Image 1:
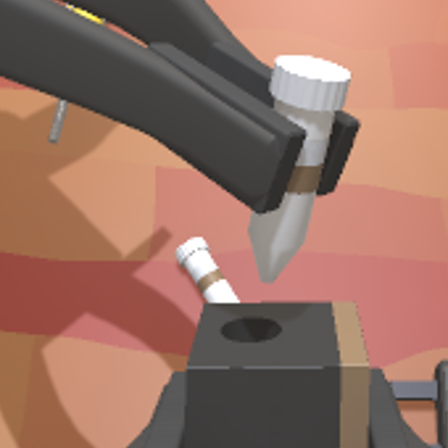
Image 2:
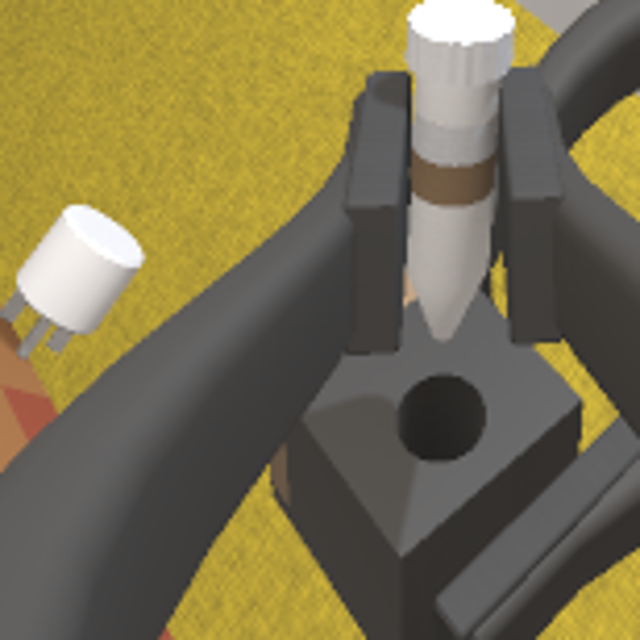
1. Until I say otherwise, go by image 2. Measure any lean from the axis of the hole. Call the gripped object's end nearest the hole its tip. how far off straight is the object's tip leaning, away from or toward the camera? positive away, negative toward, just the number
-15.2°
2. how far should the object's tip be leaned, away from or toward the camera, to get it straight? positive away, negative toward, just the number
+15.2°
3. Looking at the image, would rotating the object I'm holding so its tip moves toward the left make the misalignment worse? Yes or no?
Yes
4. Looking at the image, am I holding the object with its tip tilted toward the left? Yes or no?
Yes
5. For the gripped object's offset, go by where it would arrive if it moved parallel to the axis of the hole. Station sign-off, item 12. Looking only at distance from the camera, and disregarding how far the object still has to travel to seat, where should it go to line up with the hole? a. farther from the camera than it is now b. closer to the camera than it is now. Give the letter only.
b
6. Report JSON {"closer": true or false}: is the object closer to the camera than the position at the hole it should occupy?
{"closer": false}
